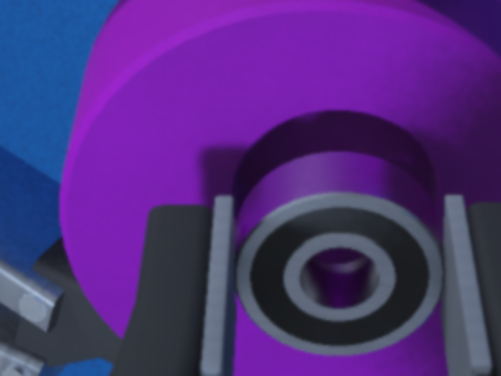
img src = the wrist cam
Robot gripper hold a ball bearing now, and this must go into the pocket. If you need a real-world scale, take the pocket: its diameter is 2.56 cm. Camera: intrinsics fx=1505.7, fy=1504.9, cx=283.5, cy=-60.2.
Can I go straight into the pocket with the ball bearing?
Yes. It's lined up and straight, so slide it straight in.

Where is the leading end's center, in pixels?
(337, 234)

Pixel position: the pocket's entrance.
(336, 195)

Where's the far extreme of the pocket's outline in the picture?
(339, 274)

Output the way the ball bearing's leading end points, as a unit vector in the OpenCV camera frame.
[0.01, -0.47, 0.88]

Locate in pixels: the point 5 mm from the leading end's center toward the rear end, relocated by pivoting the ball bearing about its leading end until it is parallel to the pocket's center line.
(338, 261)

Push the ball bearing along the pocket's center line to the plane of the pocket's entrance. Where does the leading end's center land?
(336, 195)
